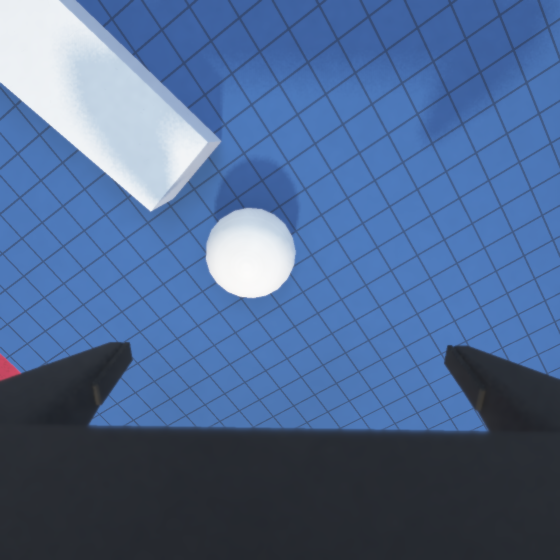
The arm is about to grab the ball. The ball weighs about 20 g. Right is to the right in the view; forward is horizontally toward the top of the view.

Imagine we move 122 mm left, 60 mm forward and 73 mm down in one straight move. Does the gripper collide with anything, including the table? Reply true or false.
true

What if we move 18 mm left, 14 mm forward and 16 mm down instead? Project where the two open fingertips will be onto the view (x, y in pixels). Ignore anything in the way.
[91, 289] and [377, 291]

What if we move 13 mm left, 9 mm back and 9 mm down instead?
[107, 360] and [390, 363]

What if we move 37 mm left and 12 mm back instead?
[23, 382] and [322, 385]
